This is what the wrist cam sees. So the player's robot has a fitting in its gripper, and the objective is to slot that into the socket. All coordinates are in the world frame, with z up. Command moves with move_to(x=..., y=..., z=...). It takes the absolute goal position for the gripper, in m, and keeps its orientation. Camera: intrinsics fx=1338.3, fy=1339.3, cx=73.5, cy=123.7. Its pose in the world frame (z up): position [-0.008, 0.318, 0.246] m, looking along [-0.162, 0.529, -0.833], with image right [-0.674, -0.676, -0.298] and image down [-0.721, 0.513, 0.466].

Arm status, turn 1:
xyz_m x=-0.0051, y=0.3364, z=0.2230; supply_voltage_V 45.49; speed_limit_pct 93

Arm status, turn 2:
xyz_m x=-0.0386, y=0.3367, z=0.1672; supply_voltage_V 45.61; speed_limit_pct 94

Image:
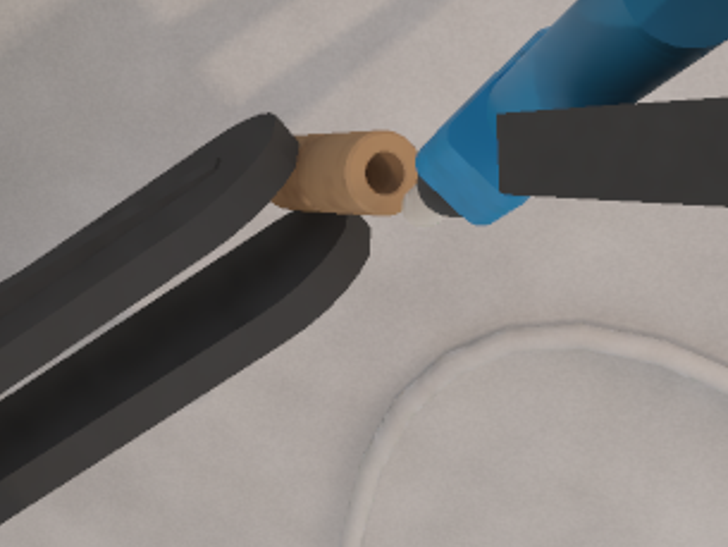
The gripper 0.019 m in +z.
move_to(x=-0.0386, y=0.3367, z=0.1862)
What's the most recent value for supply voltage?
45.61 V
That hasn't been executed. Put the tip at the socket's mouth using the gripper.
move_to(x=-0.0359, y=0.3400, z=0.1609)
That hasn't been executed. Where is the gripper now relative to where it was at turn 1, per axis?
x=-0.0335, y=0.0003, z=-0.0558
